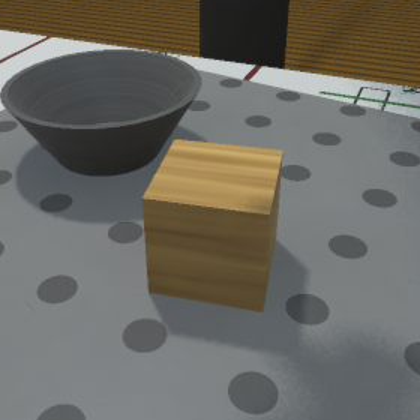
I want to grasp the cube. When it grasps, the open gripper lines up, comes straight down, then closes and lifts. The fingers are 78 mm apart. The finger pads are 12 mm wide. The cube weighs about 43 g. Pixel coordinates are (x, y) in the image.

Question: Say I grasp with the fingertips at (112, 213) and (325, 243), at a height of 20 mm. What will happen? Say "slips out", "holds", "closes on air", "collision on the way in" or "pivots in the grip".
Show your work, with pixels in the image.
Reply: Way in: clear.
The fingers overlap it by 21 mm from their tips.
Width at the pads: 41 mm
Once gripped, the pads press on it head-on.
Weight: about 43 g
Center of mass: (216, 220), 4 mm horizontally from the middle of where it's gripped
The pads can hold that.
Answer: holds
